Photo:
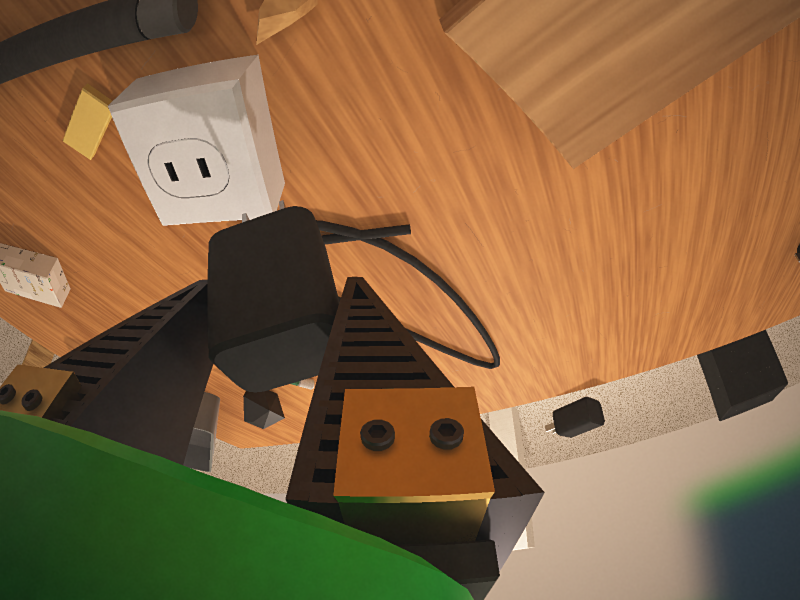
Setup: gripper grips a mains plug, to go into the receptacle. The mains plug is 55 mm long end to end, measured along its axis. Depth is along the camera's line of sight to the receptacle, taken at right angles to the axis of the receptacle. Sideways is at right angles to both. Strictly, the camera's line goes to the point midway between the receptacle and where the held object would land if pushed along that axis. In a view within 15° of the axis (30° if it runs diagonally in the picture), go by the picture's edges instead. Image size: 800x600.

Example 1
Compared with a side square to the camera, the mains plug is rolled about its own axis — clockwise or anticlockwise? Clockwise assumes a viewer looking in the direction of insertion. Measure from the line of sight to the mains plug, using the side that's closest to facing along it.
Anticlockwise

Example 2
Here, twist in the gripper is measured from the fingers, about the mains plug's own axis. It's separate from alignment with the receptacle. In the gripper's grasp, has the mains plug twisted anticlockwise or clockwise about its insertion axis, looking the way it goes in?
Anticlockwise

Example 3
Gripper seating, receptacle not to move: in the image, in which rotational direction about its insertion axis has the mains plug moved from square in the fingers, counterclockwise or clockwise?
Counterclockwise

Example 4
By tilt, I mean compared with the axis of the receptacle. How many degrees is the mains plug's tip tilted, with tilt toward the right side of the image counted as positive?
-13°

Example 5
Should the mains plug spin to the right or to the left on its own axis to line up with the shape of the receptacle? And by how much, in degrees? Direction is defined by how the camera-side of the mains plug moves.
Right, 6 degrees

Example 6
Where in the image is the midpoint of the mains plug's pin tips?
(265, 213)

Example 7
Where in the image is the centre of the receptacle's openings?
(187, 170)

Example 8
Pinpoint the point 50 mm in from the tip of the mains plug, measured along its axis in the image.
(281, 344)

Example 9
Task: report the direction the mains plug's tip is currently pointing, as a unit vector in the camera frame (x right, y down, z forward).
[-0.30, -0.76, 0.57]

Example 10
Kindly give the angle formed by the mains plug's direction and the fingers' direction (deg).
26 degrees

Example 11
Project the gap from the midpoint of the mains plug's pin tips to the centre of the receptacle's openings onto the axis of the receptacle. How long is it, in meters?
0.0085 m

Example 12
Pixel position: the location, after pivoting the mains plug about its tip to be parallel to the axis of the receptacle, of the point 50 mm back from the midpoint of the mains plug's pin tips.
(228, 349)

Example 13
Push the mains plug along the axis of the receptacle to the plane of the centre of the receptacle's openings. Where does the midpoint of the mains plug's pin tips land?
(270, 196)

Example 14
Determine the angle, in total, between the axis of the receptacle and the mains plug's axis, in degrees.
16 degrees
